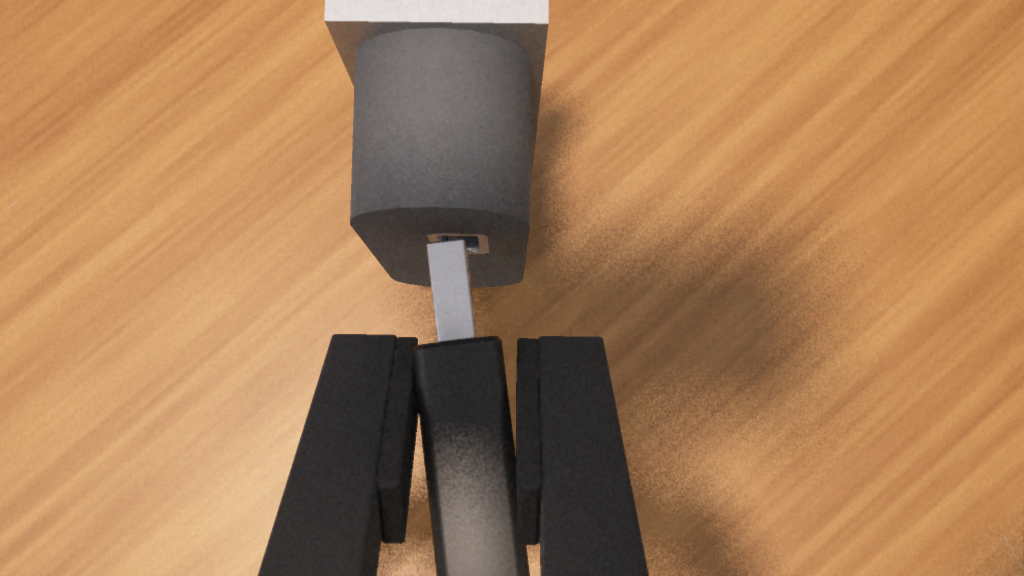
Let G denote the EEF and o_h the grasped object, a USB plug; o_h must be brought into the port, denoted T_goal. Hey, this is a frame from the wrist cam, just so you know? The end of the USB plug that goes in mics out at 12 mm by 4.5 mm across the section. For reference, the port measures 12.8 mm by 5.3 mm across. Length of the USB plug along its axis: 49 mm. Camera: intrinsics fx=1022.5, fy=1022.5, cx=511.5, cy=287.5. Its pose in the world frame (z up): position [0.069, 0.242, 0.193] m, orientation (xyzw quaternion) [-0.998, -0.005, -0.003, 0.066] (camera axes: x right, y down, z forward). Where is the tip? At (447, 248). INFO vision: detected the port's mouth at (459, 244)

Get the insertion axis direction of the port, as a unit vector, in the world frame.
[0.00, 1.00, 0.00]
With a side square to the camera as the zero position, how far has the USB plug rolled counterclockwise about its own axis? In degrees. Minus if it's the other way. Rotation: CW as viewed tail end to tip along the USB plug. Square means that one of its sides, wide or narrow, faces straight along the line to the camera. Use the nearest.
+2
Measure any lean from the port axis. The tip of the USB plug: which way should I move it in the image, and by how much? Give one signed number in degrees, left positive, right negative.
-7°
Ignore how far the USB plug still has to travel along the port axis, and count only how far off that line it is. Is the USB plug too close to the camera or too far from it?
Too close
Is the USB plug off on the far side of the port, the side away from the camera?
No
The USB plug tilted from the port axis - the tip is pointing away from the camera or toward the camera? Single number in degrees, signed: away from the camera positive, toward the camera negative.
0
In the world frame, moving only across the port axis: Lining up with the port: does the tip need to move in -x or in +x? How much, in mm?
1 mm +x
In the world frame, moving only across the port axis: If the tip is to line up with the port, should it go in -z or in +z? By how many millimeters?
11 mm -z
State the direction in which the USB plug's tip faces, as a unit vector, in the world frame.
[-0.13, 0.99, 0.00]
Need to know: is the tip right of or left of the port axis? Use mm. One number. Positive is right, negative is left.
-1
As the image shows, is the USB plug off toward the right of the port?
No
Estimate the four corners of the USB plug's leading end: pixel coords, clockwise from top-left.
(426, 242), (464, 237), (467, 254), (433, 258)
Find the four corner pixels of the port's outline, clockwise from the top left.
(436, 235), (478, 235), (480, 252), (442, 252)
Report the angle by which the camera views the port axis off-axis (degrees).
80
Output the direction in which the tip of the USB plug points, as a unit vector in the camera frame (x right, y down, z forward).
[-0.12, -0.98, 0.13]
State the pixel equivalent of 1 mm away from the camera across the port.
1.3
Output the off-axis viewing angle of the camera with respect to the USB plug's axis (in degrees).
80
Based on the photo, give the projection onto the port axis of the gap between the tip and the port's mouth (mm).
2
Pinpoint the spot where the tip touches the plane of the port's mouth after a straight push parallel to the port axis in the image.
(448, 229)
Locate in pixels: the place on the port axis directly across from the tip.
(459, 262)
